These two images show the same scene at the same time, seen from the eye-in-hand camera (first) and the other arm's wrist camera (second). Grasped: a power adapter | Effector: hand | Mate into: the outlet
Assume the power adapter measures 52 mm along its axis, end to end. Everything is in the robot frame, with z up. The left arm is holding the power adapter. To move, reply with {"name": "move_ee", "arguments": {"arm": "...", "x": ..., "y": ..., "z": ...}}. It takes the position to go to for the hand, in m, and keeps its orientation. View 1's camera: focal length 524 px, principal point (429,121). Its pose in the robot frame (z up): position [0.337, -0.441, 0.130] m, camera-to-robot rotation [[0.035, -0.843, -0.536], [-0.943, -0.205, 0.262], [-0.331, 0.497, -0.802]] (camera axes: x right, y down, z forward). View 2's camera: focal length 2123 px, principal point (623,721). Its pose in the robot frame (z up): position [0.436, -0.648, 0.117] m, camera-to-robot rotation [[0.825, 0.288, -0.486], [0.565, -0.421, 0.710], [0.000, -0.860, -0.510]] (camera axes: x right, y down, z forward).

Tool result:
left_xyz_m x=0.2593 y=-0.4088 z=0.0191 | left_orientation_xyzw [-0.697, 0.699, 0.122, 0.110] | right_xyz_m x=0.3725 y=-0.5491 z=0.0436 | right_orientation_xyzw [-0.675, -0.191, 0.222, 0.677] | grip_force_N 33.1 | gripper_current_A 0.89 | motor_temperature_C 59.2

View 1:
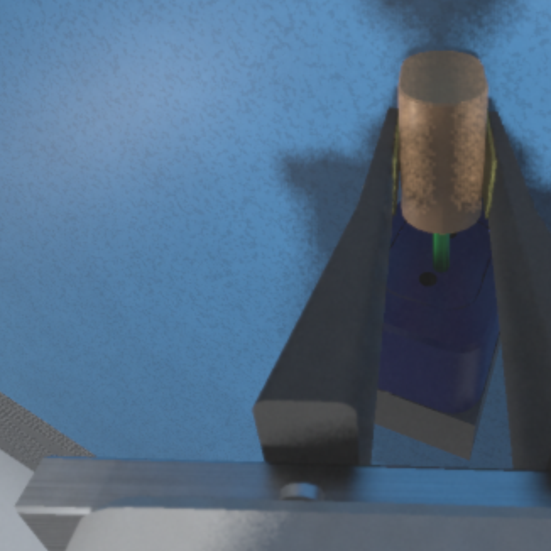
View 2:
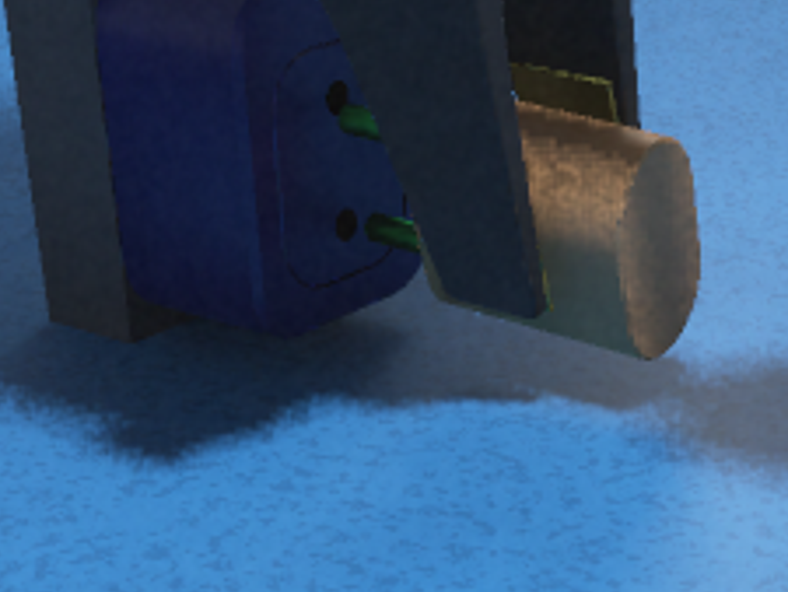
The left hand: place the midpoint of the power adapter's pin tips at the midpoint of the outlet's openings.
{"name": "move_ee", "arguments": {"arm": "left", "x": 0.2563, "y": -0.4088, "z": 0.0202}}

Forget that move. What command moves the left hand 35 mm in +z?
{"name": "move_ee", "arguments": {"arm": "left", "x": 0.2593, "y": -0.4088, "z": 0.0541}}

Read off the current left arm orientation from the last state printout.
[-0.697, 0.699, 0.122, 0.110]
